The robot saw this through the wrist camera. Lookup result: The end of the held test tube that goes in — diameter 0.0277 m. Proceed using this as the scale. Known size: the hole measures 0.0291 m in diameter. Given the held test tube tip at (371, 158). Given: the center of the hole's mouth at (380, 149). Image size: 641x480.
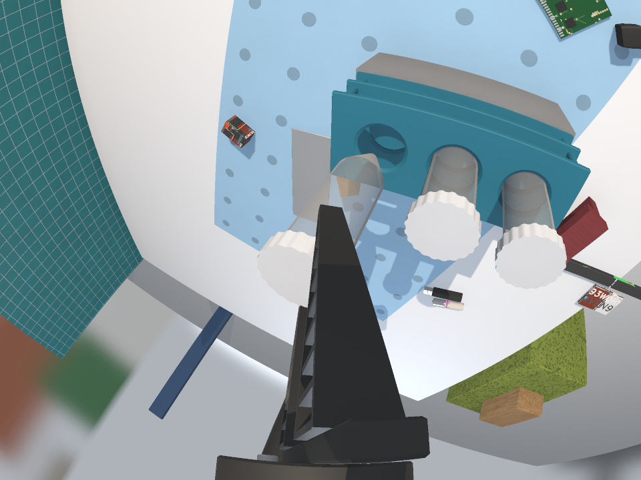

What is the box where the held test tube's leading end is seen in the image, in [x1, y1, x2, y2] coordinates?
[365, 153, 377, 163]
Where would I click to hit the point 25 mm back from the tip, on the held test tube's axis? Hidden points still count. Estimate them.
(358, 179)
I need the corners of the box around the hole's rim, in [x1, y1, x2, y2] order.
[356, 126, 404, 170]
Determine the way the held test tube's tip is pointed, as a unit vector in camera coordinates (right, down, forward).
[0.40, -0.64, 0.65]
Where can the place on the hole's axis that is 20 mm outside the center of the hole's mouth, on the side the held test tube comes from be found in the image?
(369, 166)
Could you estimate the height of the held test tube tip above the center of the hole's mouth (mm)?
3.2
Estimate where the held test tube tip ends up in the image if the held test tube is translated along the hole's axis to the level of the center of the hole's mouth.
(373, 156)
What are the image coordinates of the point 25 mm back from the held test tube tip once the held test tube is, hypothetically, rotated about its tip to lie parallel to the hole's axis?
(357, 181)
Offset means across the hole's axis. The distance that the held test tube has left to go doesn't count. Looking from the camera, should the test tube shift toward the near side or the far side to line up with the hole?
Near side
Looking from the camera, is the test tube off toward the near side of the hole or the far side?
Far side
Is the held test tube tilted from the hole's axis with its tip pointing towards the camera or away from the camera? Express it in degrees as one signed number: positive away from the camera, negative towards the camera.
3.0
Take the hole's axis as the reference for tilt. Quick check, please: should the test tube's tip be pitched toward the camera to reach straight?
Yes
